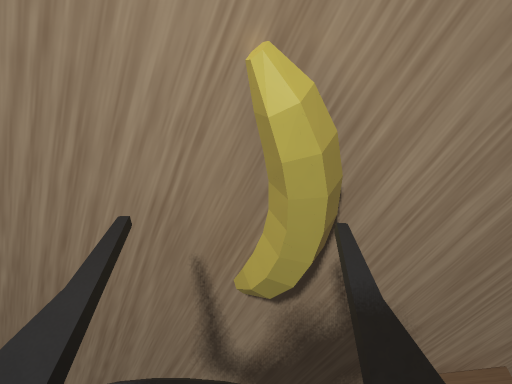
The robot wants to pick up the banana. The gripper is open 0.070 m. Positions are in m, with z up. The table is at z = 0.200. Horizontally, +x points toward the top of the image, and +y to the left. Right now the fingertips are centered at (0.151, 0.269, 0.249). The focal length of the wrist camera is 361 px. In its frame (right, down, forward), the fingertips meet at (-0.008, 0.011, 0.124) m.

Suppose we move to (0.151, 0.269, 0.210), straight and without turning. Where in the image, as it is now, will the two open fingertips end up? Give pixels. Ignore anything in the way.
(158, 159) and (322, 164)

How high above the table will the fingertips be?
0.010 m

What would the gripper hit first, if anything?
The banana
